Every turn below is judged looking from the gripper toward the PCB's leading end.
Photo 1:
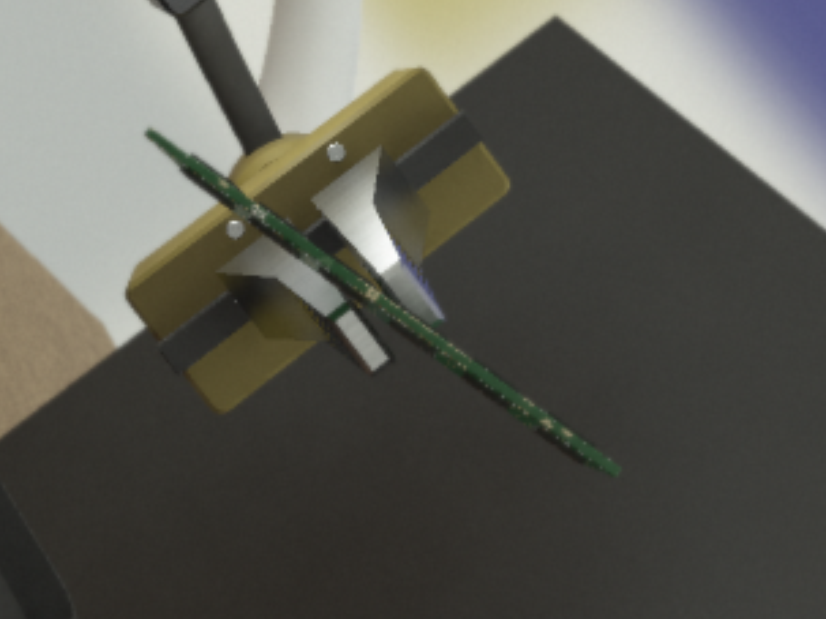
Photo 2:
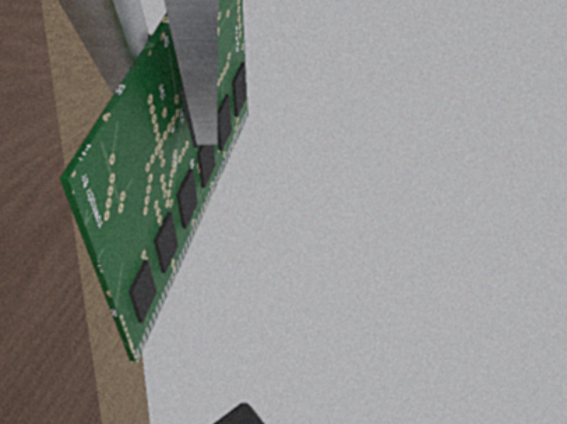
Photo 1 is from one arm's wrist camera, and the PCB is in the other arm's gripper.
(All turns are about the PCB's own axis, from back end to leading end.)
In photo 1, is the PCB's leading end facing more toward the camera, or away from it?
Toward
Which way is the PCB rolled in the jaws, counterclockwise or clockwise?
Clockwise
